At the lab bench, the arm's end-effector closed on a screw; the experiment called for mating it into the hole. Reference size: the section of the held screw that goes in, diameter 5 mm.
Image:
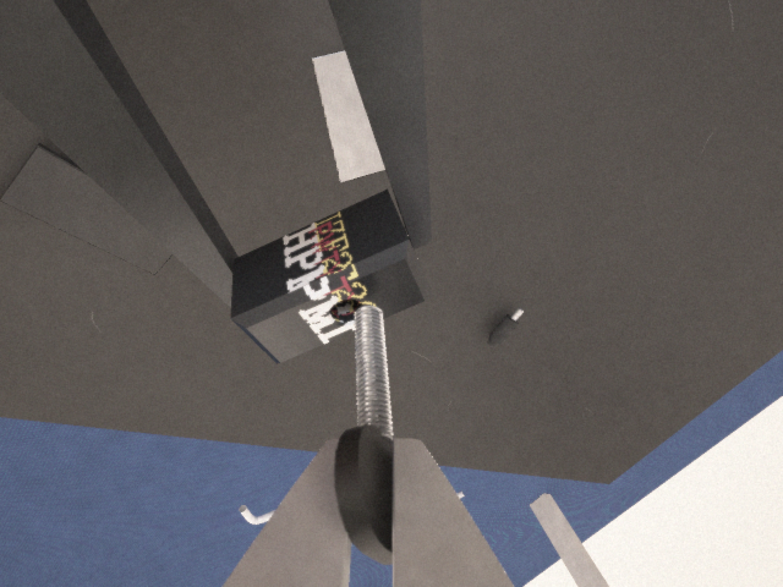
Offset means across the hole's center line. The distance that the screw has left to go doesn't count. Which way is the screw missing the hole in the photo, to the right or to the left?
It's missing it to the right.
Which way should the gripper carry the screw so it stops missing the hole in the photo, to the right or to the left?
It should carry it to the left.
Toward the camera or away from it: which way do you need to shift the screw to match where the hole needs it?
Away
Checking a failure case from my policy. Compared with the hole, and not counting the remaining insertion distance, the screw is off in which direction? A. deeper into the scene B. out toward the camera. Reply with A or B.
B
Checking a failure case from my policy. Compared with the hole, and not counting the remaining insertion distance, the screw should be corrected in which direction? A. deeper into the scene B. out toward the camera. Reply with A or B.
A
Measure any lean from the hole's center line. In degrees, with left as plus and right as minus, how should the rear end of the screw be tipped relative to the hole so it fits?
-9°
